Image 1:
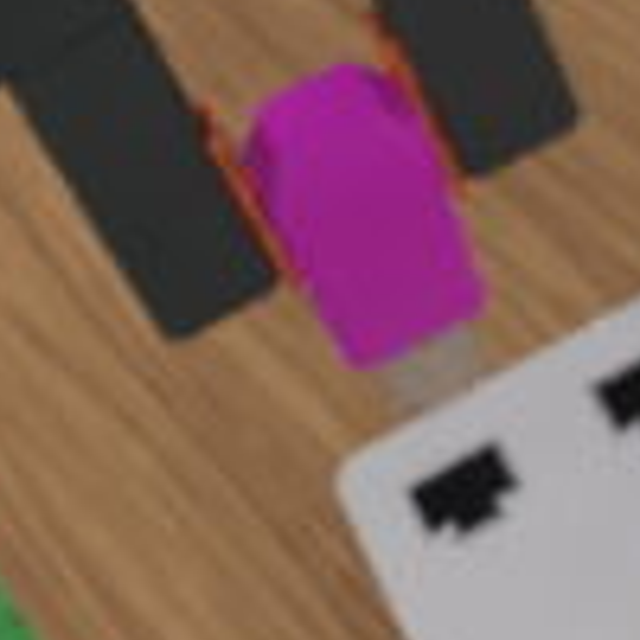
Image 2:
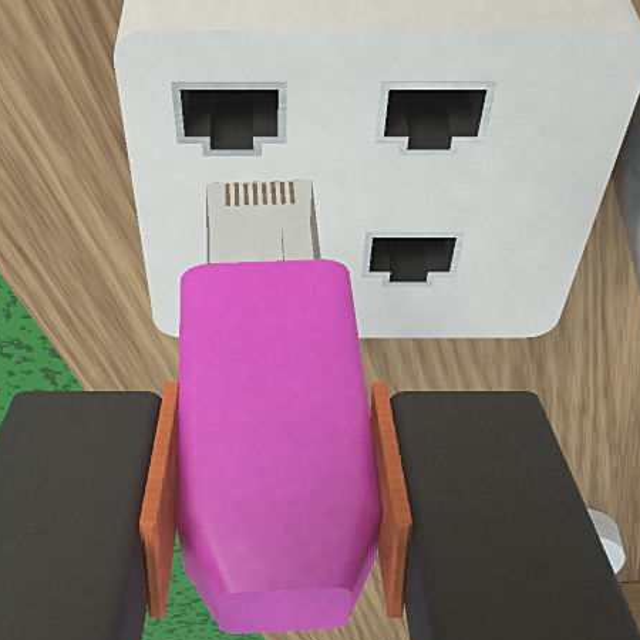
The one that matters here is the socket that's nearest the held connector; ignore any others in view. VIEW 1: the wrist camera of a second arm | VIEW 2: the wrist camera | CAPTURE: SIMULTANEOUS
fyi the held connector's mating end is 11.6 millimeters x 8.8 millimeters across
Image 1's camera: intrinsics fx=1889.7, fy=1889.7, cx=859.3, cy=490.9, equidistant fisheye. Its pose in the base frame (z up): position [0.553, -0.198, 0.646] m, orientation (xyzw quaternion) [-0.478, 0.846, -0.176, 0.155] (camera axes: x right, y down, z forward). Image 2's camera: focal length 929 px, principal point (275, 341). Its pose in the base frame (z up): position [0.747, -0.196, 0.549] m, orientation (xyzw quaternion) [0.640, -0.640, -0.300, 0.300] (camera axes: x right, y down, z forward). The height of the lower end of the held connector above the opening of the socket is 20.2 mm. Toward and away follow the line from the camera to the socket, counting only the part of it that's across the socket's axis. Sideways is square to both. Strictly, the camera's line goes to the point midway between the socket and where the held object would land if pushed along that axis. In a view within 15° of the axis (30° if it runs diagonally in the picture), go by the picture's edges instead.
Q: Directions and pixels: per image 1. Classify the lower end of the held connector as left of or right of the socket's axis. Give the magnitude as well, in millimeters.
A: Right, 4.1 mm
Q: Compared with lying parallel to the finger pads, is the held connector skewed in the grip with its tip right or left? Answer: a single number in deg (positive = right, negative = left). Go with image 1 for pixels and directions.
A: -3
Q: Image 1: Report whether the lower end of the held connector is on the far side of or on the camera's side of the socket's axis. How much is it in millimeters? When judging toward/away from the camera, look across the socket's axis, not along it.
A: Far side, 2.6 mm
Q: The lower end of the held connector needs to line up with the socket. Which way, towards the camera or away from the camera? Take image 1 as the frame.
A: Towards
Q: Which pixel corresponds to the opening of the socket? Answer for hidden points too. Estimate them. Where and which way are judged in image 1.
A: (461, 488)
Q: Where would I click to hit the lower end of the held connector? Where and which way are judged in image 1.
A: (434, 373)
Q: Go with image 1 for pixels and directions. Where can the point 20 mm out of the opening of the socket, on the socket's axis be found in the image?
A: (412, 408)
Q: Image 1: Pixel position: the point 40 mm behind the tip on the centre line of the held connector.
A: (340, 160)
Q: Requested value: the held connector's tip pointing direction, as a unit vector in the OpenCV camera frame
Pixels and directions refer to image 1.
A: [0.04, 0.46, 0.89]
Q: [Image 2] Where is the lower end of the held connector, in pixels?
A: (259, 202)
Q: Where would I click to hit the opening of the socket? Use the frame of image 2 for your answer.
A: (230, 113)
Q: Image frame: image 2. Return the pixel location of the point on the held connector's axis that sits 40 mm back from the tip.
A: (278, 521)
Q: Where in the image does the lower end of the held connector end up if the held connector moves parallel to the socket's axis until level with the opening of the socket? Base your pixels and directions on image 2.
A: (261, 95)
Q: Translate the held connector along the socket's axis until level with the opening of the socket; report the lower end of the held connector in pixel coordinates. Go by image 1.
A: (481, 455)
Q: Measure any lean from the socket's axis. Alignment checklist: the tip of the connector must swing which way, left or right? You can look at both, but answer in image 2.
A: right
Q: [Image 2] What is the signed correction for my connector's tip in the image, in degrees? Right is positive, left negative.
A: 3°
